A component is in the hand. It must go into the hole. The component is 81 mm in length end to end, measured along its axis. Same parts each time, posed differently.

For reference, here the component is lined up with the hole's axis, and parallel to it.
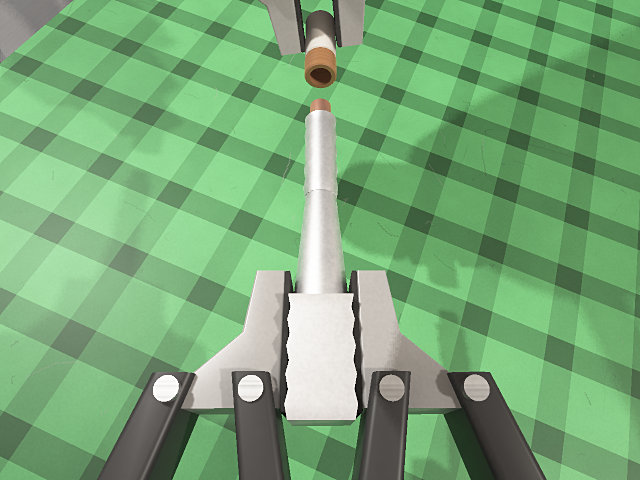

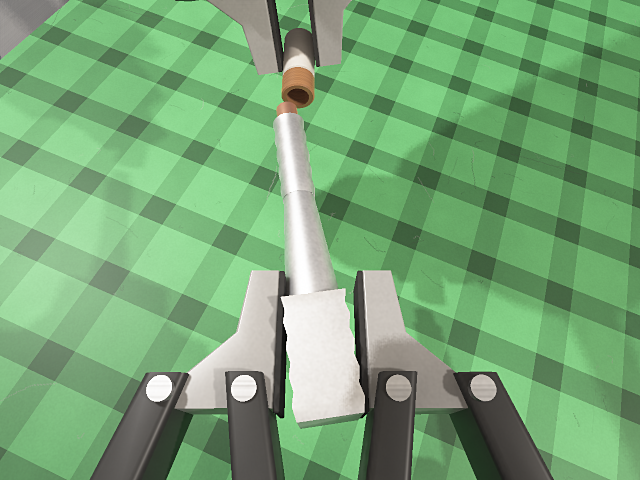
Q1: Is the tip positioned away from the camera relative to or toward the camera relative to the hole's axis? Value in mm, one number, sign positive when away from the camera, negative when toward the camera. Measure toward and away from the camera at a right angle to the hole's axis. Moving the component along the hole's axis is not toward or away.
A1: 1
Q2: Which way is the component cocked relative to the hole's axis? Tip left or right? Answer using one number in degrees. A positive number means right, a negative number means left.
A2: -7.8

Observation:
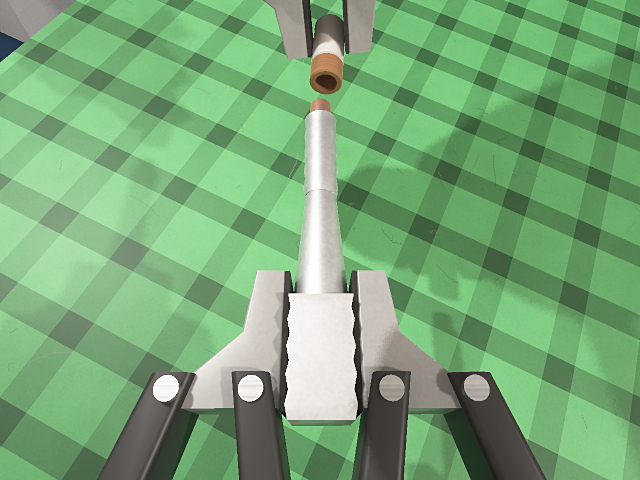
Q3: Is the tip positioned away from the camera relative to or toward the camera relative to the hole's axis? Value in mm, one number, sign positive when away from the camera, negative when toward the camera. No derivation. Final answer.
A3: 1
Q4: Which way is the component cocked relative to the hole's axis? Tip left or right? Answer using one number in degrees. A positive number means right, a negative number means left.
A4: -3.5

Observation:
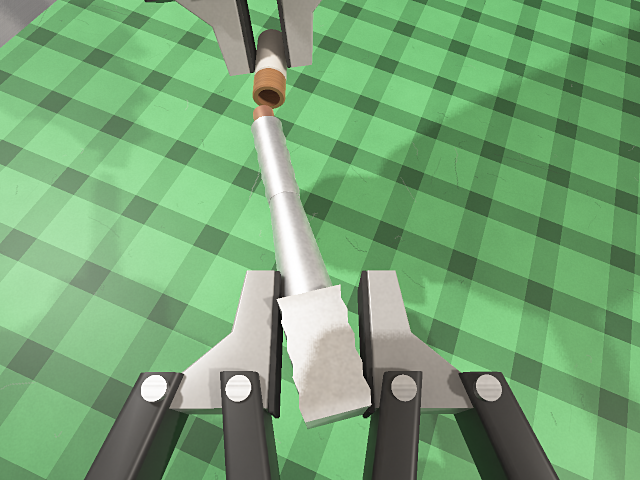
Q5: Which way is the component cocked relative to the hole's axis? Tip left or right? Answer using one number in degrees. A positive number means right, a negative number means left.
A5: -13.2

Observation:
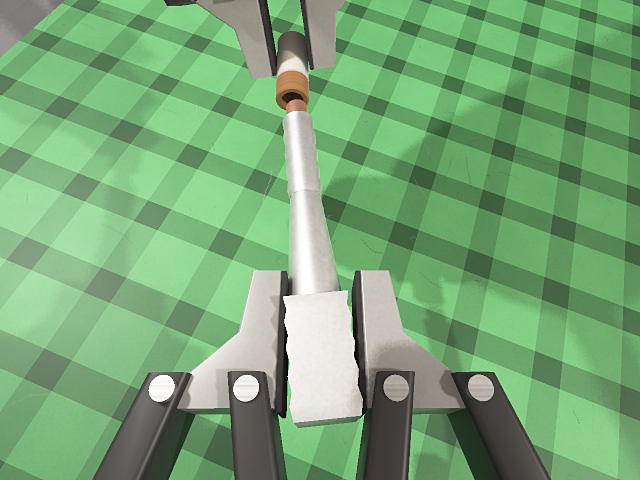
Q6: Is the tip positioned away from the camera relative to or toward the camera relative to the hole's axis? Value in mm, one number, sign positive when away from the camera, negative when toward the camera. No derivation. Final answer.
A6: 0
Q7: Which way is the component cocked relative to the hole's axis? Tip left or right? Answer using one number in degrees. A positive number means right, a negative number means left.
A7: -4.3

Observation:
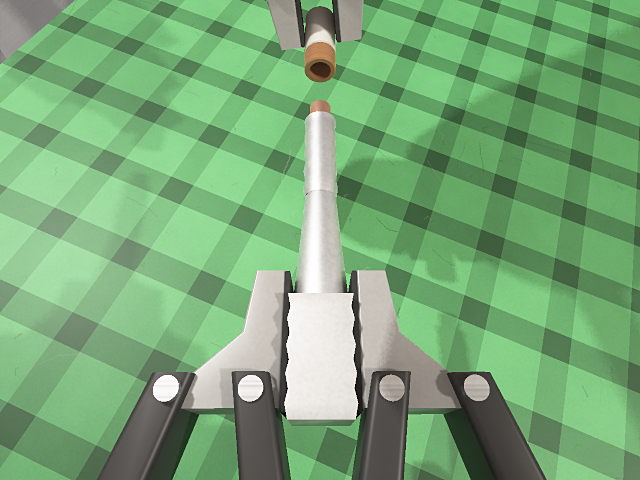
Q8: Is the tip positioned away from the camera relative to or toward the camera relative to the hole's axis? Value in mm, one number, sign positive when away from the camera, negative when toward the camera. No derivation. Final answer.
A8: 0
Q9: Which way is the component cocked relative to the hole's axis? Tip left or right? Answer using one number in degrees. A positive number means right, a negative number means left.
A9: 0.0

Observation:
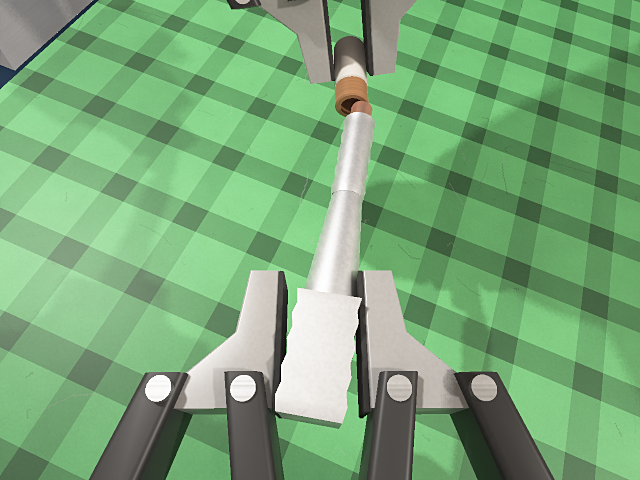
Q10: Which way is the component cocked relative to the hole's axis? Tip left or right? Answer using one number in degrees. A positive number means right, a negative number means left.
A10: 9.7

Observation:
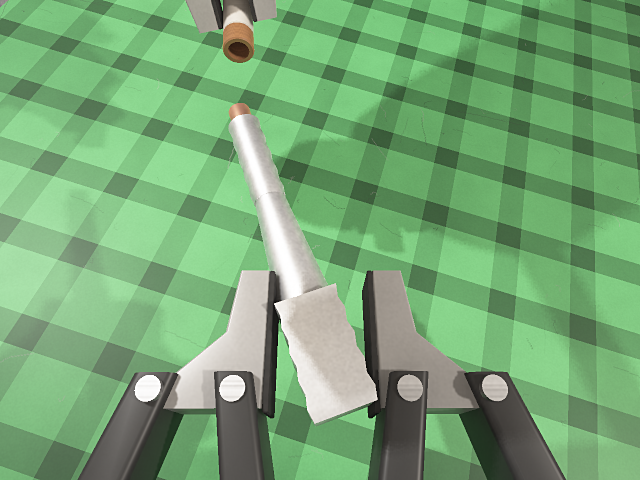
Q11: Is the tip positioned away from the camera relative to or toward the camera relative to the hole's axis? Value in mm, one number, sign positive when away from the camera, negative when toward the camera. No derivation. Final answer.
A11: -1
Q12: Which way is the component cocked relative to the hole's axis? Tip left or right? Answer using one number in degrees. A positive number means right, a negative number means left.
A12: -13.8
